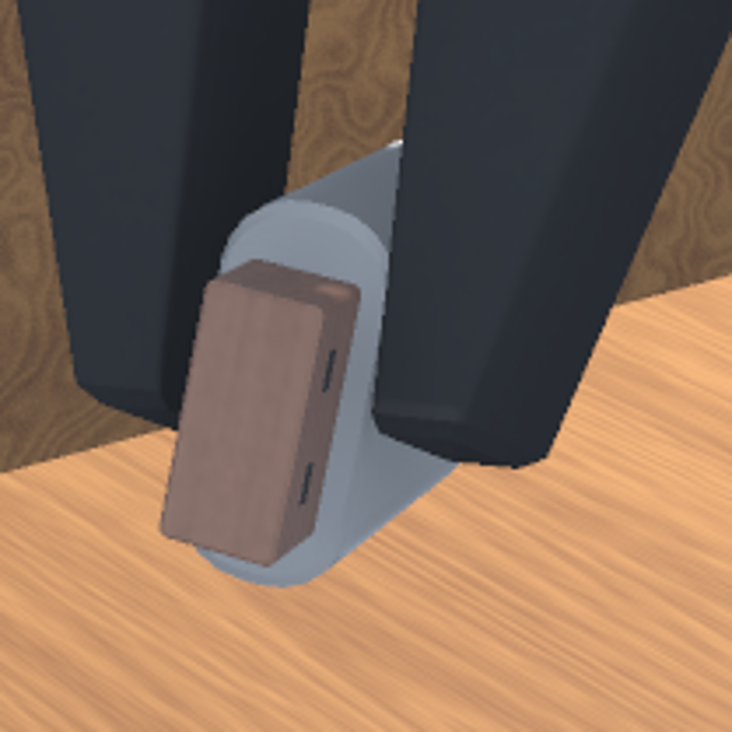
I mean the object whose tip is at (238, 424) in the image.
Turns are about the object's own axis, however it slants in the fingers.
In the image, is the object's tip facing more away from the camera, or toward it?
toward
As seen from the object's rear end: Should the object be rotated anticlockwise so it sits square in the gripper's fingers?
no
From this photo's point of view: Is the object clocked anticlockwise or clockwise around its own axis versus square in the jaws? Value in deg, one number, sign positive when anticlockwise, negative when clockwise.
-11
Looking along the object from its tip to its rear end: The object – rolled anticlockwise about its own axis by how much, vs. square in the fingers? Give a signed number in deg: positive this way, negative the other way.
-11
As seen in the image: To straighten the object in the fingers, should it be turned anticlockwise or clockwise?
anticlockwise
